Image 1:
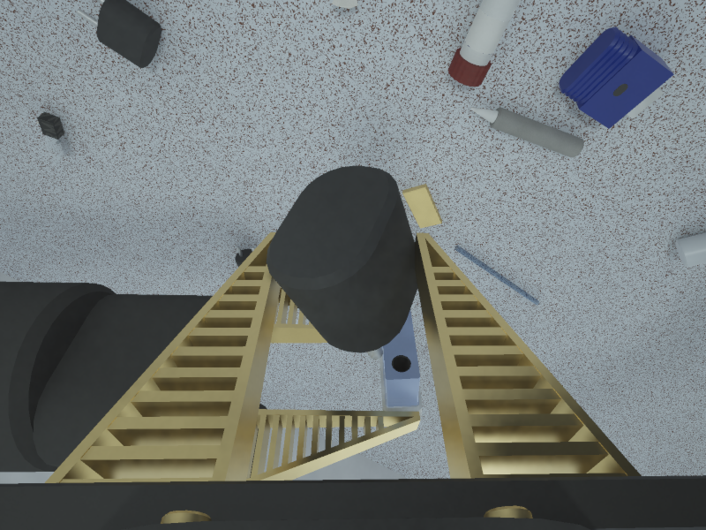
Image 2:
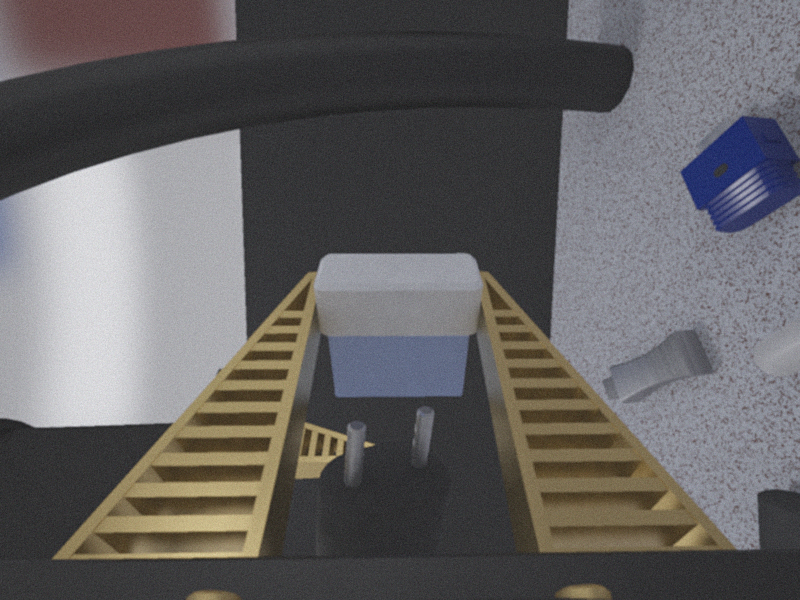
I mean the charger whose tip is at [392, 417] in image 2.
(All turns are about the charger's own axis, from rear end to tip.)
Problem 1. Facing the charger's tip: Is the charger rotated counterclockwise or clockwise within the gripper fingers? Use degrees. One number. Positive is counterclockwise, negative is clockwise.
23.7
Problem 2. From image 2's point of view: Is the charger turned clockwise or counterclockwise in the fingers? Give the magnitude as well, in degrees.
Counterclockwise, 23.7 degrees
